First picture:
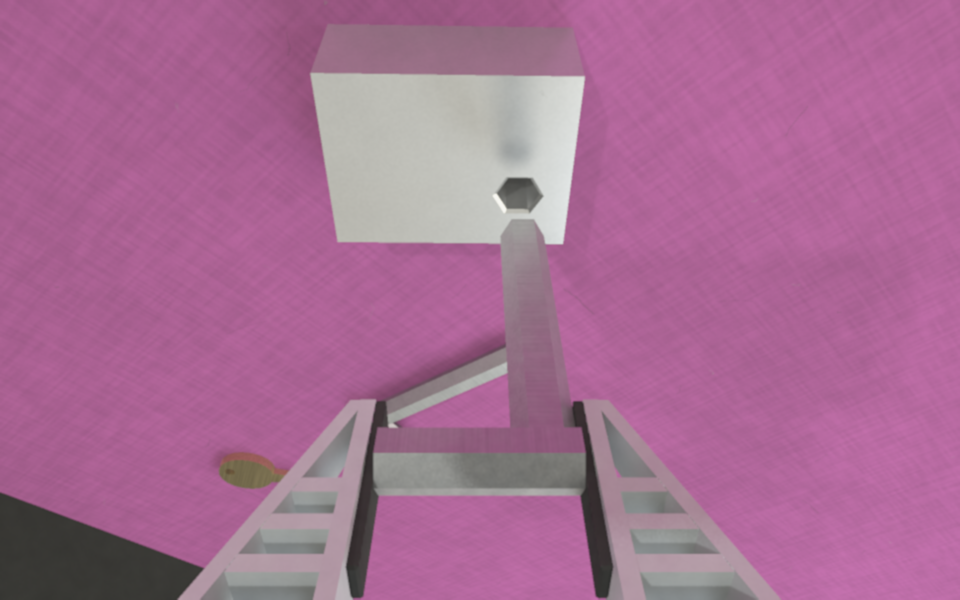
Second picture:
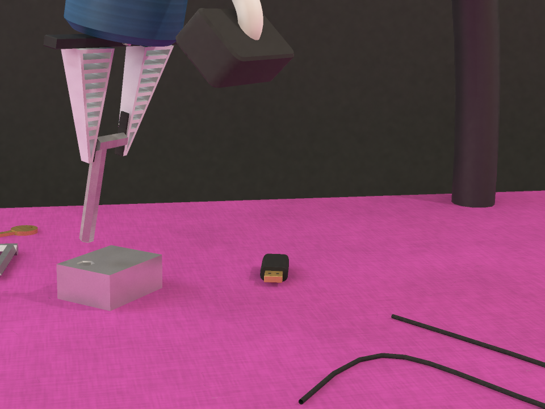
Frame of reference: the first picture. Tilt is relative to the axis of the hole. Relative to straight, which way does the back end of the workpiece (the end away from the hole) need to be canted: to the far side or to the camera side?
Far side
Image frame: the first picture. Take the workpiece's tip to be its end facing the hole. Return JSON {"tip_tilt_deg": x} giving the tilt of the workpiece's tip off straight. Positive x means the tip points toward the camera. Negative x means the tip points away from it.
{"tip_tilt_deg": -11}
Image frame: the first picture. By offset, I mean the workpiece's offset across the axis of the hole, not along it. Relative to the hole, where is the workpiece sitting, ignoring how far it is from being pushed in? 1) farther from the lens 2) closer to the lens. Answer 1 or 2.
2
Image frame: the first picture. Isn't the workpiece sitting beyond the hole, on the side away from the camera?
No
